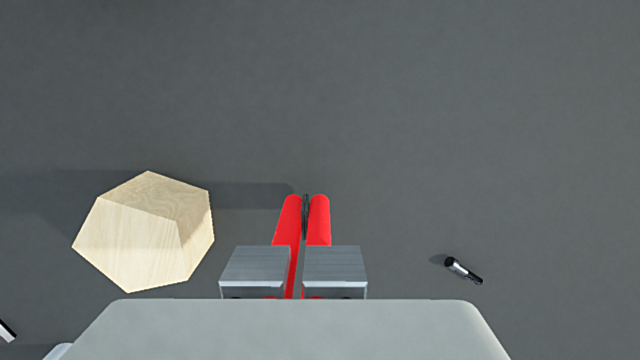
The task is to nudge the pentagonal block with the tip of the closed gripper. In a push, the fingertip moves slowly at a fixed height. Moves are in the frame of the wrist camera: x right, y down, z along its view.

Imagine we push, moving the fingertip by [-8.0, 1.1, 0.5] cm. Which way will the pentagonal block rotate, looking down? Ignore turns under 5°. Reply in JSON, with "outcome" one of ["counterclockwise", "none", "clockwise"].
{"outcome": "none"}

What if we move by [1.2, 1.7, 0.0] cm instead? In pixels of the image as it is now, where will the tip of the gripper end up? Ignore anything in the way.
[326, 235]

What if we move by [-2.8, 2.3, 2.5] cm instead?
[270, 235]

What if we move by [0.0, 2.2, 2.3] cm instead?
[308, 234]
